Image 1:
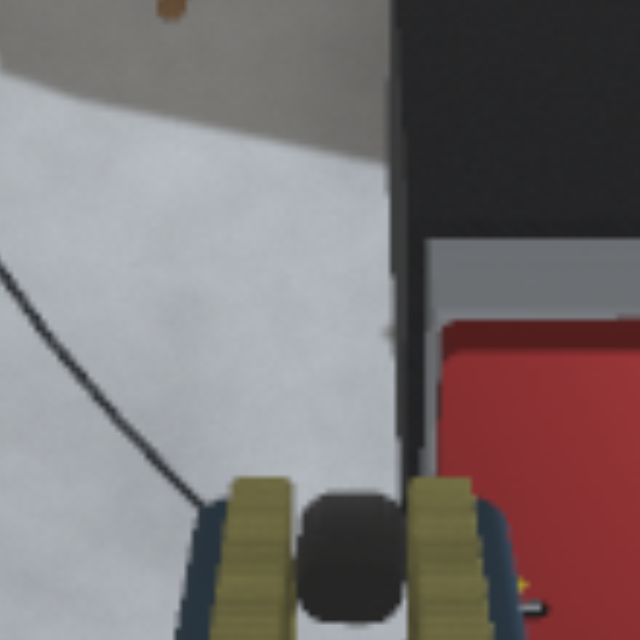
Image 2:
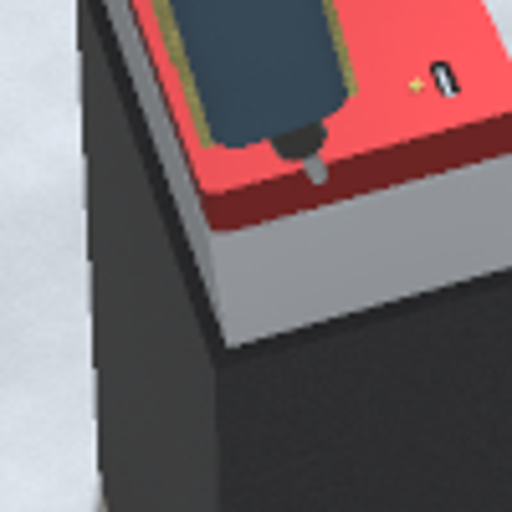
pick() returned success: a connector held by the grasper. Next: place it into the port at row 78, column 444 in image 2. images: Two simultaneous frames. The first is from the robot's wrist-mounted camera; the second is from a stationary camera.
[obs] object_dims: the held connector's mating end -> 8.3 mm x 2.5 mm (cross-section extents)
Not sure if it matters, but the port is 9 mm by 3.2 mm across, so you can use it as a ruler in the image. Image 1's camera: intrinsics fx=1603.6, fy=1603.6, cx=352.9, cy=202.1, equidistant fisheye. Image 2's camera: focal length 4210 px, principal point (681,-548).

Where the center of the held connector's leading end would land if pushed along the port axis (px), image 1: (354,458)
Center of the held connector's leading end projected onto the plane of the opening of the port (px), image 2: (322,214)
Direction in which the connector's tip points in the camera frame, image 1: [0.02, -0.18, 0.98]
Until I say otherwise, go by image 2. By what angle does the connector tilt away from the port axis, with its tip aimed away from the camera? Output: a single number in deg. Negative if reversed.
4
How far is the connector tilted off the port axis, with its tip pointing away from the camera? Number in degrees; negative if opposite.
4
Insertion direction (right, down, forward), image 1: [0.00, -0.42, 0.91]
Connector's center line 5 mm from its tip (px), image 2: (303,142)
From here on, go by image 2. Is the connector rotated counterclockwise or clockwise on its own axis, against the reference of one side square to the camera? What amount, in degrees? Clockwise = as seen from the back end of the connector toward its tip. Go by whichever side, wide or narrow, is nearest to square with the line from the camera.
Unclear from this view: somewhere between 31° clockwise and 3° counterclockwise. A closer look or another angle would help.
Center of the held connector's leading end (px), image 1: (354,501)
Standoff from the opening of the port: 9.3 mm
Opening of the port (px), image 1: (516,610)
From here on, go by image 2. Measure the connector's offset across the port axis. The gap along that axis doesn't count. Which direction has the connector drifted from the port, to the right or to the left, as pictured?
It has drifted to the left.
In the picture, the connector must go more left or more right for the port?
More right
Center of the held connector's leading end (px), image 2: (315,165)
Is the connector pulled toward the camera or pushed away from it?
pulled
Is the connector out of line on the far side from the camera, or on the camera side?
On the camera side, 25.4 mm.
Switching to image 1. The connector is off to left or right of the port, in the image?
Left
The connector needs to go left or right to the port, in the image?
Right
